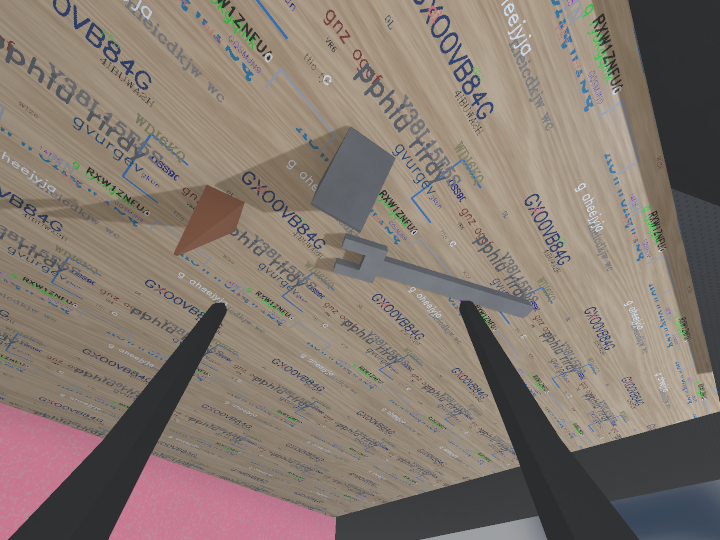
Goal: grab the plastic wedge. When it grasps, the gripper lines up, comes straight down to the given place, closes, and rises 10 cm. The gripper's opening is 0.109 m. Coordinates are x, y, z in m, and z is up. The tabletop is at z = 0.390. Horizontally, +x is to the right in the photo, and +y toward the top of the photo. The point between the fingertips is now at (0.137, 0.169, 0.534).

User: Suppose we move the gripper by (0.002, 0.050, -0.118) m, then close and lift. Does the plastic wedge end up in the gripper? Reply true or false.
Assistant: false

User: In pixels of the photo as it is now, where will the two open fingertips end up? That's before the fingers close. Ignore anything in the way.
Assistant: (275, 140) and (429, 138)

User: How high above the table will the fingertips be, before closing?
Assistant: 0.027 m

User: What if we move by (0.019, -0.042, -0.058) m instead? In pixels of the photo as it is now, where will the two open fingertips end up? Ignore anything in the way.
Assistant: (299, 295) and (451, 294)

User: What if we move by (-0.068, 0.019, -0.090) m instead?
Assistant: (170, 197) and (328, 194)

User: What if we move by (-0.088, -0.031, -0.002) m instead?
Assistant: (78, 347) and (280, 345)

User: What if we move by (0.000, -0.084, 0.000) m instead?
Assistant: (261, 404) and (432, 403)
